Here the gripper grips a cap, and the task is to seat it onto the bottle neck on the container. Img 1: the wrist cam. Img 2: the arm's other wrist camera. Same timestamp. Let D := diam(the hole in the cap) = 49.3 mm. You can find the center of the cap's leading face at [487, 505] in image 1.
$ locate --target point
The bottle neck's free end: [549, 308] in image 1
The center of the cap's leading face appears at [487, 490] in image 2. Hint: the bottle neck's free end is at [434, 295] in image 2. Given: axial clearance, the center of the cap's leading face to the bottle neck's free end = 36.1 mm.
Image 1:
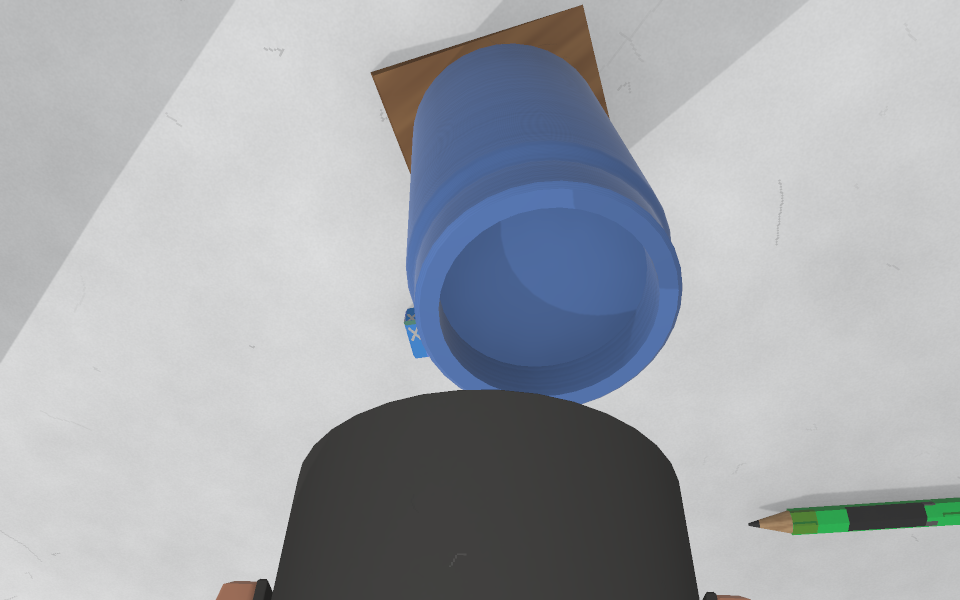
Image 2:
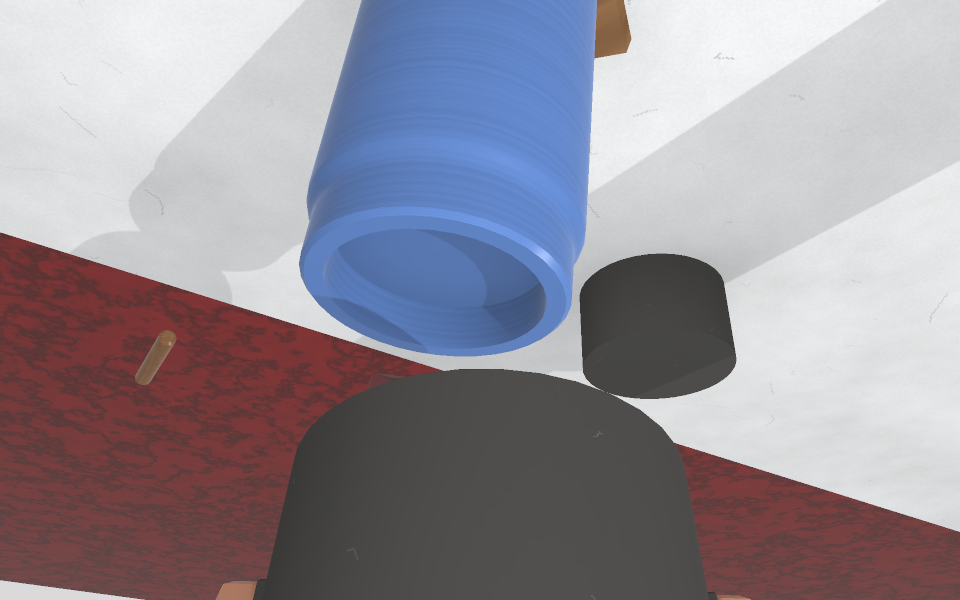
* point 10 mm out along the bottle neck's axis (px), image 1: [557, 341]
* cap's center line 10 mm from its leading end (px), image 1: [486, 573]
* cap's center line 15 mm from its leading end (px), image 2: [485, 597]
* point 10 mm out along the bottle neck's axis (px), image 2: [426, 346]
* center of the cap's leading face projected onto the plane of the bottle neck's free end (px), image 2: [511, 272]
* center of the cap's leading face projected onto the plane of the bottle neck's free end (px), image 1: [474, 355]
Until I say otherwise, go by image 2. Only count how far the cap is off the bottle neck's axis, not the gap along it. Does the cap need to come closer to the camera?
No.
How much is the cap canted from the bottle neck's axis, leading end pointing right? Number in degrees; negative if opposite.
-3
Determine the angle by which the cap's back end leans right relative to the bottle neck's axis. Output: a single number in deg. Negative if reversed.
+3
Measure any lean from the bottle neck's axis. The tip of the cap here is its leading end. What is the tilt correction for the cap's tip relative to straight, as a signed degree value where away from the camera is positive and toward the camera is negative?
-14°
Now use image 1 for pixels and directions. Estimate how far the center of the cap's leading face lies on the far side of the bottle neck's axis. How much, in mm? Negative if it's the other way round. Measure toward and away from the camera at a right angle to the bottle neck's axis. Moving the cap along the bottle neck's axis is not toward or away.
+7
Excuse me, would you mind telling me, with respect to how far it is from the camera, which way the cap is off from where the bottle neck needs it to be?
Too far from the camera
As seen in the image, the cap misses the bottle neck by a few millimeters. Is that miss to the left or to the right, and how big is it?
To the left, 14 mm
